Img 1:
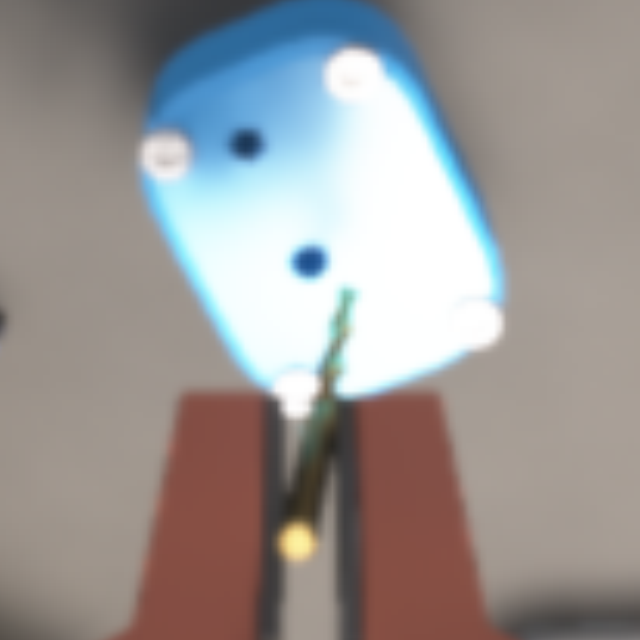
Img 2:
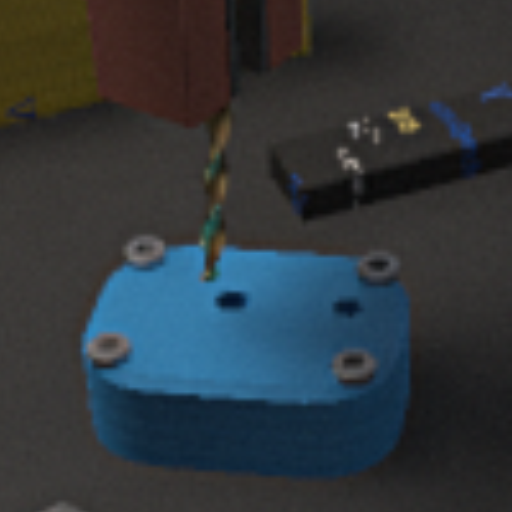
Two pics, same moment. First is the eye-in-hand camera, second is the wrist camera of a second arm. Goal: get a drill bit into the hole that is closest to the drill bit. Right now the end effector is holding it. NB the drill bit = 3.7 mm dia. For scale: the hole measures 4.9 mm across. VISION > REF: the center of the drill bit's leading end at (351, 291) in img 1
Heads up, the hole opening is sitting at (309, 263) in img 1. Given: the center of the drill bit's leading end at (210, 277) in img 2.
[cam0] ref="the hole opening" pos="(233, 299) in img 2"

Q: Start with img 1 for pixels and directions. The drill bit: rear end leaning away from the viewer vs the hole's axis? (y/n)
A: no

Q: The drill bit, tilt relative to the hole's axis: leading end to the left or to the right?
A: right

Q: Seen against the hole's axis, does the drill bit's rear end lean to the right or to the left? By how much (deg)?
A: left, 7 degrees

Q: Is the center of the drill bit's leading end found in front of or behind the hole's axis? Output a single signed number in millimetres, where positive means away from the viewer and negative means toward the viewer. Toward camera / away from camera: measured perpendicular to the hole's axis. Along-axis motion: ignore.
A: 0
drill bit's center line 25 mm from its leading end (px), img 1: (328, 394)
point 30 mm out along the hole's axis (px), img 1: (313, 394)
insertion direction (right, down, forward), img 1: [-0.01, -0.51, 0.86]
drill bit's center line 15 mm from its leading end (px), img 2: (214, 188)
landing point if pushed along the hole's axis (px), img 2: (213, 316)
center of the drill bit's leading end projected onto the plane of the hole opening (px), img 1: (349, 263)

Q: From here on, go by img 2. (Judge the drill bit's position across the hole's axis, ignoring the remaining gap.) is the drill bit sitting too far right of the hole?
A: no

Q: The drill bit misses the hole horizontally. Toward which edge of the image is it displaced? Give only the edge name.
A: left
